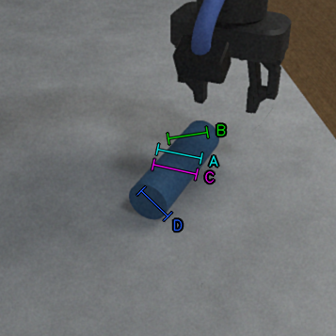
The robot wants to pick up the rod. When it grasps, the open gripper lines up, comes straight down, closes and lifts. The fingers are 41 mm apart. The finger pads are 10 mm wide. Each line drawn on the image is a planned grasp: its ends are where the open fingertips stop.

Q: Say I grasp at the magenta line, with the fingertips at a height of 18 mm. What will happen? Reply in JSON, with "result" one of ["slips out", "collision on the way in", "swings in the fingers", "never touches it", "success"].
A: {"result": "success"}
